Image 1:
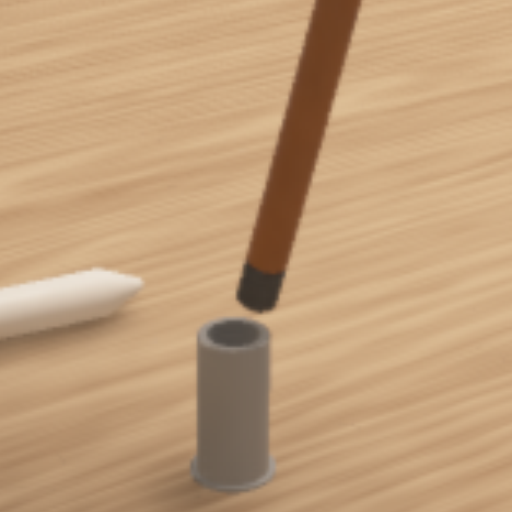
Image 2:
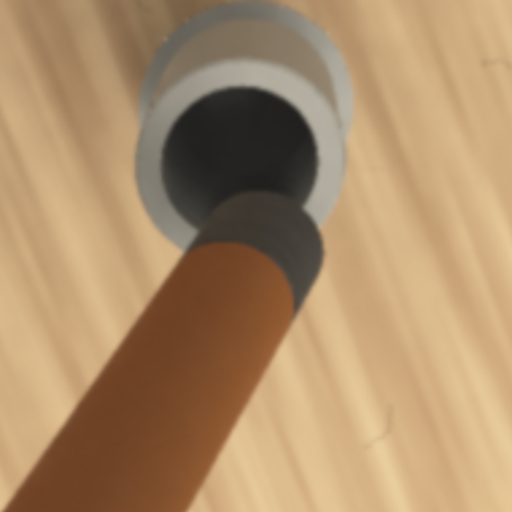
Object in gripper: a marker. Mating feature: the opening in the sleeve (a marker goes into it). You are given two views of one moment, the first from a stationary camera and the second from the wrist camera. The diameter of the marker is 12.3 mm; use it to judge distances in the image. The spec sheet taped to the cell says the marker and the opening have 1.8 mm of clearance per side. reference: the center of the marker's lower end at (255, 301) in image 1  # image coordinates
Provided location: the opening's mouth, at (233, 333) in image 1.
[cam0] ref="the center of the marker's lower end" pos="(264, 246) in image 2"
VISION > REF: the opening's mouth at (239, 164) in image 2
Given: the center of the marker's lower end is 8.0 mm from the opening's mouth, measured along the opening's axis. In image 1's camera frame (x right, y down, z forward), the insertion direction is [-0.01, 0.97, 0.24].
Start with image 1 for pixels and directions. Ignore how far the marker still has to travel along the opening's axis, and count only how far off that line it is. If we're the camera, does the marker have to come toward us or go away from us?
toward us

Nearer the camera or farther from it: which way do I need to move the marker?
Nearer the camera.

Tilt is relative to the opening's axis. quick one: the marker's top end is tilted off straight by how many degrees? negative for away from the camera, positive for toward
+10°

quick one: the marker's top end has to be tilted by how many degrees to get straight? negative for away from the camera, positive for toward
-10°

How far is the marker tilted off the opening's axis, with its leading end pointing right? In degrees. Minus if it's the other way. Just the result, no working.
-12

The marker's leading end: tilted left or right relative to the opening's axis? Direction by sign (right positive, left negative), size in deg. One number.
-12

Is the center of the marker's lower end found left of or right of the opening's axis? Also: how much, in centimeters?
0.6 cm right
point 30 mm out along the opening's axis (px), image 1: (234, 237)
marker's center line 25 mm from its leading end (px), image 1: (275, 231)
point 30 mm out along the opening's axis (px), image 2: (233, 216)
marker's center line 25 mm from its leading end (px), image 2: (201, 345)
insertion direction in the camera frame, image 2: [0.21, -0.31, 0.93]
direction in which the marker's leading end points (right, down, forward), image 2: [0.40, -0.46, 0.79]
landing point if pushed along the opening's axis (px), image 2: (264, 231)
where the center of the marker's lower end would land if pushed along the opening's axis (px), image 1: (255, 326)

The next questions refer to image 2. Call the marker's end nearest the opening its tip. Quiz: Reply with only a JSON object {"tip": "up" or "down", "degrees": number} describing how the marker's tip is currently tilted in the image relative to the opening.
{"tip": "up", "degrees": 11}

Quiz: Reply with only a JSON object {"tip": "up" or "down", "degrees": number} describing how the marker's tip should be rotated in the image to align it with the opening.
{"tip": "down", "degrees": 11}
